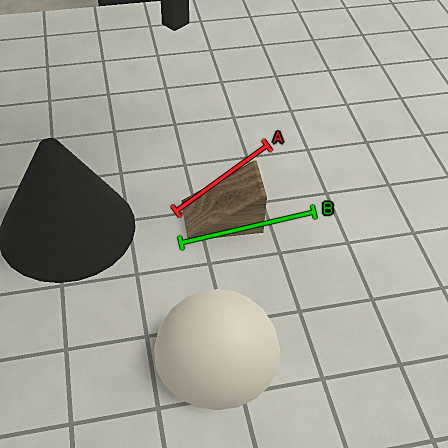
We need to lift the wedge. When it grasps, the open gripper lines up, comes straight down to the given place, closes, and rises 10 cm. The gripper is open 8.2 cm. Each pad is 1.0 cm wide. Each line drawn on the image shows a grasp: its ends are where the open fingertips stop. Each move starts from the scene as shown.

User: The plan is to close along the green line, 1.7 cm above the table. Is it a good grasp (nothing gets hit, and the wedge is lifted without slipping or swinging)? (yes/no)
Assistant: no

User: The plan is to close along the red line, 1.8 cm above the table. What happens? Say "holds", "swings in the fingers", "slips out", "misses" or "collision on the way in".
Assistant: slips out
